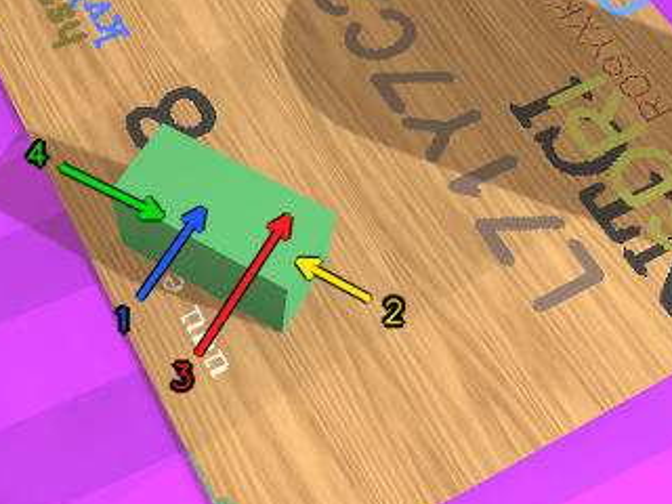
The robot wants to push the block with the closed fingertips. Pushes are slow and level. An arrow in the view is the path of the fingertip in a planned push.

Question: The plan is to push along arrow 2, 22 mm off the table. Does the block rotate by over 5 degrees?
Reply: No
